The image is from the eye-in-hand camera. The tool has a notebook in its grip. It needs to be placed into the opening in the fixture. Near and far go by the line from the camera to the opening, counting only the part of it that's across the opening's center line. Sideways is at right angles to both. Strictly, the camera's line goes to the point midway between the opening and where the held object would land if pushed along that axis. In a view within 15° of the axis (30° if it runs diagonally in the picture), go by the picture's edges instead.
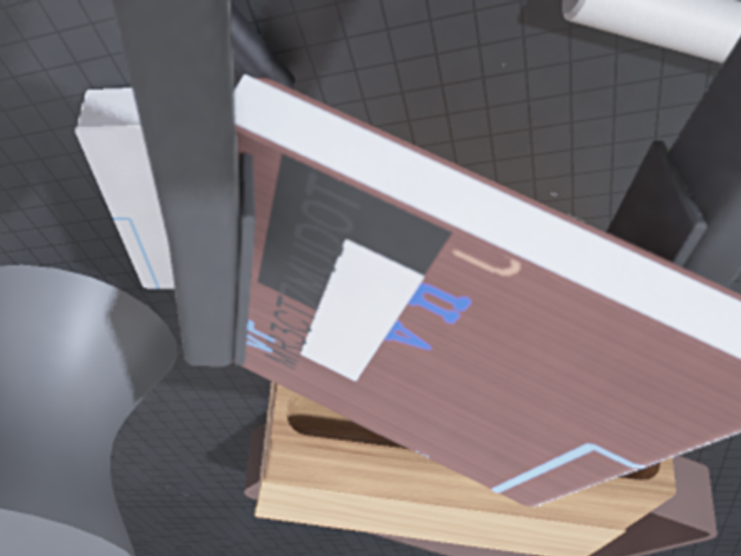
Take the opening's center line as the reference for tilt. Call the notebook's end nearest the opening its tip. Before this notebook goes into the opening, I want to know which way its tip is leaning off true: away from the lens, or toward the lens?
Away from the lens
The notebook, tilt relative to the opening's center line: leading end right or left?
Left
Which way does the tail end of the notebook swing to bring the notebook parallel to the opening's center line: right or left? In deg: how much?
6.1 degrees left
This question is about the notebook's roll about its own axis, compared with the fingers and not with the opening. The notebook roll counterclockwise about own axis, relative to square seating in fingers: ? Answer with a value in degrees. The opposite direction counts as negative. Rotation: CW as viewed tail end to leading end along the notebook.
-26.6
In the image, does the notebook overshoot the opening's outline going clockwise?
Yes.
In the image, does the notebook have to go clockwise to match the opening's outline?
No.
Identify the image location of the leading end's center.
x=376, y=411
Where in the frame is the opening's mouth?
x=471, y=433
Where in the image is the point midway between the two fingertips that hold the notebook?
x=417, y=325
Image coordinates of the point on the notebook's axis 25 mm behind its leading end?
x=402, y=380
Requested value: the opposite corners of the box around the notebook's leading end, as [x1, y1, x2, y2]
[207, 317, 550, 511]
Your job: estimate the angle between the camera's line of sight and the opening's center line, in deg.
29.8
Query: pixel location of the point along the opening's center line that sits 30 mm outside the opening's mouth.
x=516, y=372
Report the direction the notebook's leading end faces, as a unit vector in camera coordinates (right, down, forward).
[-0.03, 0.26, 0.96]
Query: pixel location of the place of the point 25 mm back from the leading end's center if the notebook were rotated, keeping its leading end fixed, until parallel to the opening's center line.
x=400, y=358
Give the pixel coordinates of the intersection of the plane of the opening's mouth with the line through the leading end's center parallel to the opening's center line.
x=372, y=419
